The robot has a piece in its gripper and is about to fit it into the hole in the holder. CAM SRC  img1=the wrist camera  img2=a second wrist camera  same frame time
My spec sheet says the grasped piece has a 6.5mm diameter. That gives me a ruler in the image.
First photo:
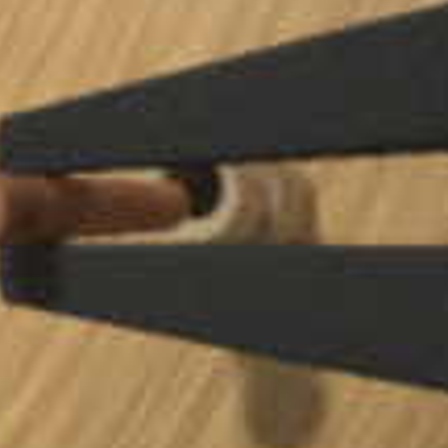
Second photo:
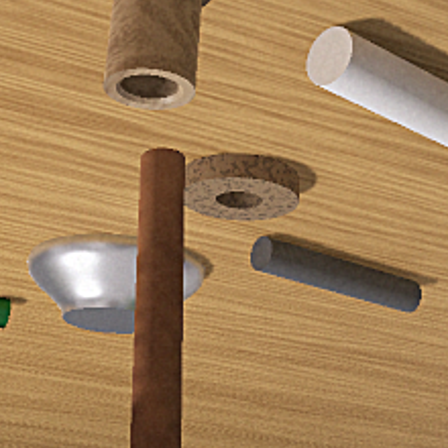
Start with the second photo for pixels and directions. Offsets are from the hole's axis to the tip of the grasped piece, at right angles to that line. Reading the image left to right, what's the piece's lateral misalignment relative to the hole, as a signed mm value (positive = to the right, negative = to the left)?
+2.9 mm

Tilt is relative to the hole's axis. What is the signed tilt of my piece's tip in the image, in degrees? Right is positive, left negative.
-3°

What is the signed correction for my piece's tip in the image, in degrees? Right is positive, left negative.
3°
